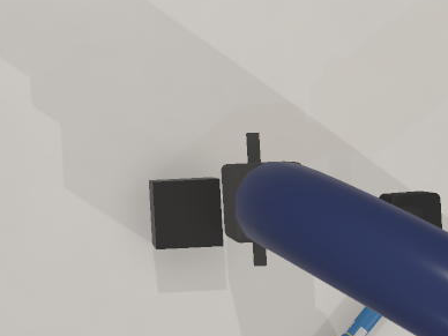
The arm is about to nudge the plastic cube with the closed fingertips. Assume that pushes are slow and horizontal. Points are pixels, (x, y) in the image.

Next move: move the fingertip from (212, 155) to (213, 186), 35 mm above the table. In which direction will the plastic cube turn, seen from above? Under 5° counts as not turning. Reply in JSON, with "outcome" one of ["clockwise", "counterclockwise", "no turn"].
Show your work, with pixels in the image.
In the image, it goes mostly down.
The center of mass is at (185, 212).
The push's line passes right of the center of mass.
Pushing down, right of the center of mass, turns it clockwise.
Answer: {"outcome": "clockwise"}
